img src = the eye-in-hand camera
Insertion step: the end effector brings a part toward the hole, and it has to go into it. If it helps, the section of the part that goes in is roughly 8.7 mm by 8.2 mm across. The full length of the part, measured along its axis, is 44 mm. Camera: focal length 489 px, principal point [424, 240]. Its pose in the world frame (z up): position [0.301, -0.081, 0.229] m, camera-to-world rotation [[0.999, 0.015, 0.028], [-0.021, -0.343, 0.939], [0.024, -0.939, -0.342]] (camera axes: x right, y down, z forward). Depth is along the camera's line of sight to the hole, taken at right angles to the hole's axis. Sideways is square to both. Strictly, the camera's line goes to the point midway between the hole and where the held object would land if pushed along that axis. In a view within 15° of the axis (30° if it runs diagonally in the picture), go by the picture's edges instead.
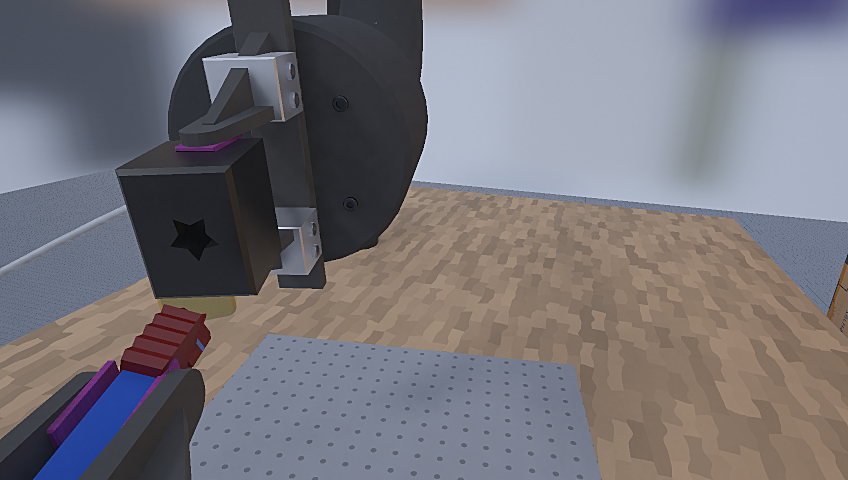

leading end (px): [193, 322]
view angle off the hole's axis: 34°
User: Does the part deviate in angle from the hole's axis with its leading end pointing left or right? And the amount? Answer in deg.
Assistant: 0°
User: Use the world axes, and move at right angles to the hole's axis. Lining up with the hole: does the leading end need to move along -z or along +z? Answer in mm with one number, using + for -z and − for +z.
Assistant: -11
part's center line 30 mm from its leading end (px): [105, 444]
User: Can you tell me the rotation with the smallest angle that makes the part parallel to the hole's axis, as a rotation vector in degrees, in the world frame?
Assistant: [0, 0, 1]
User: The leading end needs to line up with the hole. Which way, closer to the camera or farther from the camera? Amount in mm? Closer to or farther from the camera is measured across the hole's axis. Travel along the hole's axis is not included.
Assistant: closer, 5 mm
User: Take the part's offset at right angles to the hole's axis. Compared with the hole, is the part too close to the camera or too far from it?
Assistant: Too far
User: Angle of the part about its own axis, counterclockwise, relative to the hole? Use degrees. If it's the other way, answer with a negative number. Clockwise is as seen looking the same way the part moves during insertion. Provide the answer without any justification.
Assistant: -21
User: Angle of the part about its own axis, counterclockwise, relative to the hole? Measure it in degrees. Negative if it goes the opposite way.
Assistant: -21
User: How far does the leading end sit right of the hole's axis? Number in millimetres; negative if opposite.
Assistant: 10
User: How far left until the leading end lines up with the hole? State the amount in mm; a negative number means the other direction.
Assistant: 10
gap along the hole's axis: 16 mm
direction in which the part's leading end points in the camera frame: [-0.01, -0.43, 0.90]
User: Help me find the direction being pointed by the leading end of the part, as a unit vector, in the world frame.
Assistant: [0.01, 1.00, 0.09]
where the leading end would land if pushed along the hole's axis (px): [221, 282]
